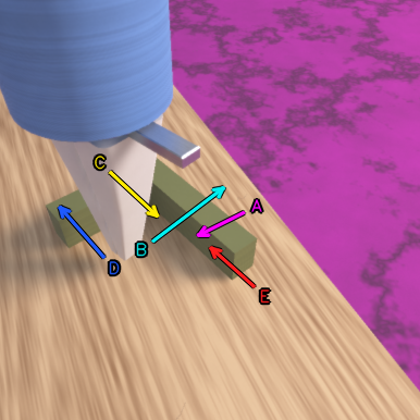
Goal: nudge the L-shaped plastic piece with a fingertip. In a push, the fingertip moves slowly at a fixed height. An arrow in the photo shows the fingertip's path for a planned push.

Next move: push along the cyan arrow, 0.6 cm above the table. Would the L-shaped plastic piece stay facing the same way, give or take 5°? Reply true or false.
false
